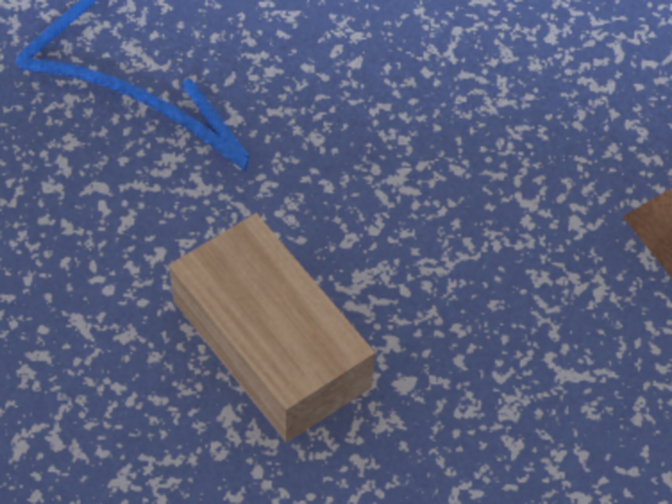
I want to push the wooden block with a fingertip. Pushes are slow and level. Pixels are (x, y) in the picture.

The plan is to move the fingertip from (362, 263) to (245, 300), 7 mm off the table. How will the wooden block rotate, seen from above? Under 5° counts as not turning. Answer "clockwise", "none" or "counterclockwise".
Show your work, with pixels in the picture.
In the picture, it goes mostly left.
The center of mass is at (271, 326). Projected to the push's height, it's at (271, 336).
The push's line passes above the center of mass.
Pushing left, above the center of mass, turns it counterclockwise.
Answer: counterclockwise
